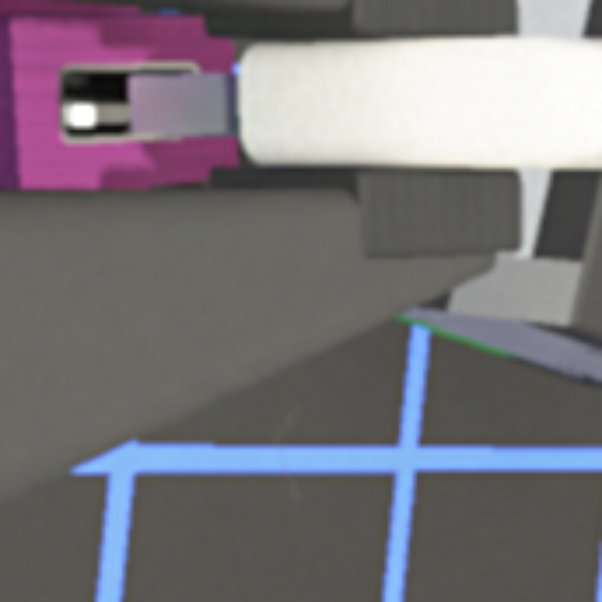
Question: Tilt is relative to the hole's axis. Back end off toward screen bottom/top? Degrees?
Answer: Toward screen top, 3.2°
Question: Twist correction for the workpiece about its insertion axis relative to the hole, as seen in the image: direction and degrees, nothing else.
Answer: counterclockwise 3.8°
